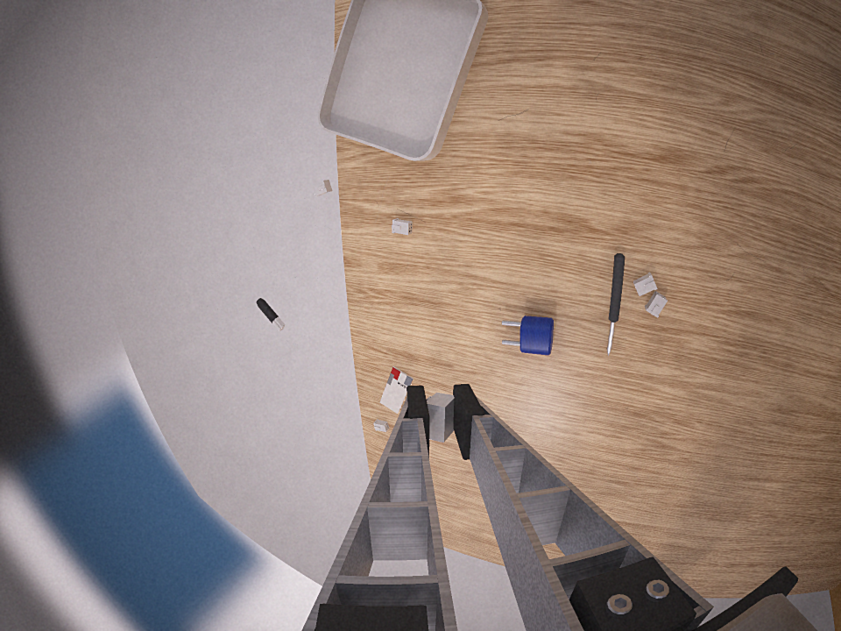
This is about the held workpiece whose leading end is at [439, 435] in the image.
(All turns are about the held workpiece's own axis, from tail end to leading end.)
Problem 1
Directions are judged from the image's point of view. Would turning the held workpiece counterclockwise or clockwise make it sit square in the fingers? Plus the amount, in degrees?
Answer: Counterclockwise, 30°
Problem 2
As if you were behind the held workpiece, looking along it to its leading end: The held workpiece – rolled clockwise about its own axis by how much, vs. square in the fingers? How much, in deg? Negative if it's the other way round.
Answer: +30
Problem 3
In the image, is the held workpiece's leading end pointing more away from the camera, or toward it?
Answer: Away
